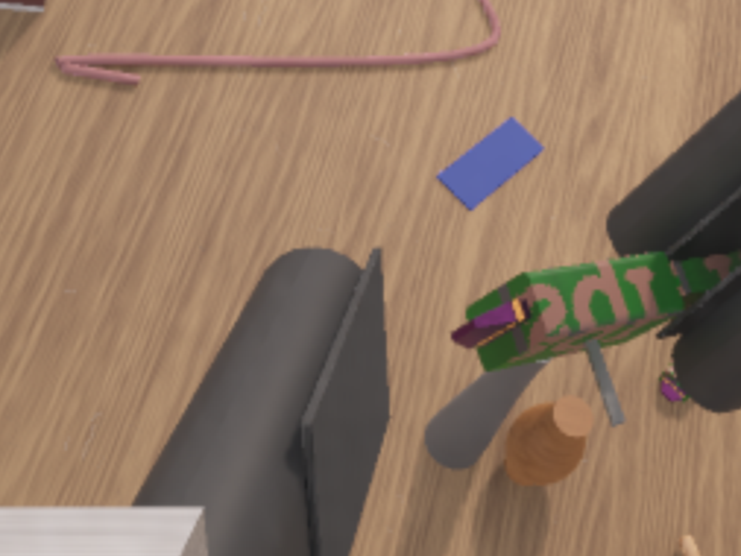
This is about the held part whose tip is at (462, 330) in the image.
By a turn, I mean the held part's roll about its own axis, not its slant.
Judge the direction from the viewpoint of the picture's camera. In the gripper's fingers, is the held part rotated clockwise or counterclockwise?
Clockwise
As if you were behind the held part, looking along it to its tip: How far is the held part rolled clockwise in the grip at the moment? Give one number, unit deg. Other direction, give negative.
-8.3
